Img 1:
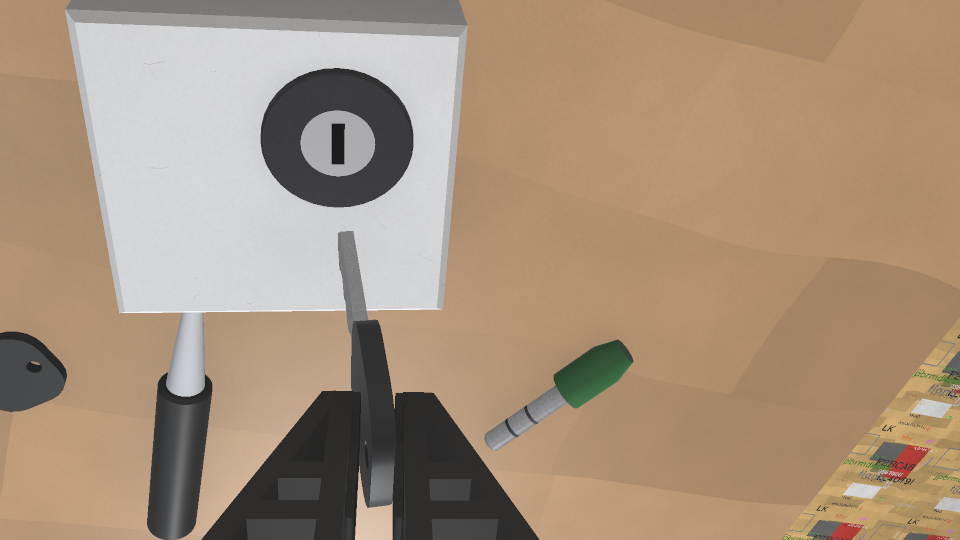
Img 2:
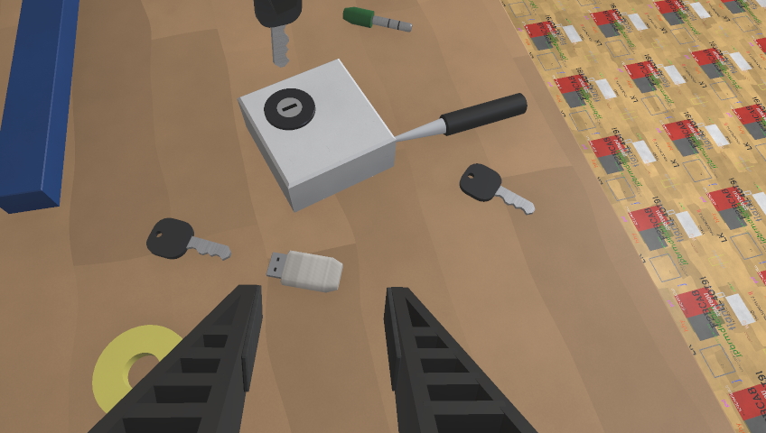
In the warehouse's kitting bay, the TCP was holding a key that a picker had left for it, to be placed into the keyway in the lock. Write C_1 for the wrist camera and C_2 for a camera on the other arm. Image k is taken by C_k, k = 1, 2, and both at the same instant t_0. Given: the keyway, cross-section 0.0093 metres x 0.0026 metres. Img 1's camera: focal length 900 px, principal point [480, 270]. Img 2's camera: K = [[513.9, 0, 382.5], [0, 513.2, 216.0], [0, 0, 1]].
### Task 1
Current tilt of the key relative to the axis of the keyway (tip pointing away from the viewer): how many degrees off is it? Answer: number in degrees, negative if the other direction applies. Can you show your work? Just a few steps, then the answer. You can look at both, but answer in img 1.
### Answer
If it were straight, the key would be seen about 34° from end-on
It's seen about 43° from end-on
Its back end leans 43 - 34 = 9° away from the viewer, so its tip points toward the viewer
=> -9

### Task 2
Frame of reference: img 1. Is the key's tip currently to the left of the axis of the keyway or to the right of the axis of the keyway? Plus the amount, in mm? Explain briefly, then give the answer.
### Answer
Tip at [344, 238], keyway at [338, 144]
Gap along the axis ≈ 33.6 mm
Pushed straight in, it lands at [342, 146]
Its miss has a component of 3.8 px to the right
Scale that way ≈ 5.01 px/mm
Offset = 3.8 / 5.01 = 0.8 mm
=> 0.8 mm right

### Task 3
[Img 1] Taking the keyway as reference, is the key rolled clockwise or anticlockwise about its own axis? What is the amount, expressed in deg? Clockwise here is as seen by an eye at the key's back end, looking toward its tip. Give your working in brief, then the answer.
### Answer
Across its tip, its midline runs from [337, 239] to [350, 238]
Matched to the keyway, that would run from [337, 239] to [350, 238]
So it's rolled about 0°
=> 0°

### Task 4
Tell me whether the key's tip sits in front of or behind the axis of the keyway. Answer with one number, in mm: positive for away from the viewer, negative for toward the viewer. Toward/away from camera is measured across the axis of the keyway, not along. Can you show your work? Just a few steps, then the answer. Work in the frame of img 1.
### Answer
Img 1: tip at [344, 238], keyway at [338, 144]
Img 2: tip at [281, 65], keyway at [289, 107]
Let g be the gap along the axis, d the offset away from img 1's camera, and s the offset to the right in img 1
s ≈ 0.8 mm
In img 1 it looks 16.2 mm out along the axis: 0.47 g + 0.88 d = 16.2
In img 2 it looks 22.3 mm out along the axis: 0.65 g + 0.23 d + 0.73 s = 22.3
Solving: g = 33.2 mm, d = 0.7 mm
=> 0.7
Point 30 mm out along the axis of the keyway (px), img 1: [339, 225]
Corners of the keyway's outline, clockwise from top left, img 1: [331, 123], [344, 123], [344, 164], [331, 164]
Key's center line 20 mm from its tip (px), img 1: [357, 324]
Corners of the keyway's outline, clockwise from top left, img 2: [281, 108], [295, 103], [297, 106], [283, 111]
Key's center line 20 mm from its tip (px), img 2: [280, 33]
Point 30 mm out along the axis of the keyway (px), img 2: [282, 71]
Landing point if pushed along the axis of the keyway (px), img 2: [289, 106]

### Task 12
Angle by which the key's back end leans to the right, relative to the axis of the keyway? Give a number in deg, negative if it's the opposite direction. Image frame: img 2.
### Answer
7

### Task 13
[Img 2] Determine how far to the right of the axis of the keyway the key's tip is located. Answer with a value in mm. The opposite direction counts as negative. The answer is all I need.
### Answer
0.2
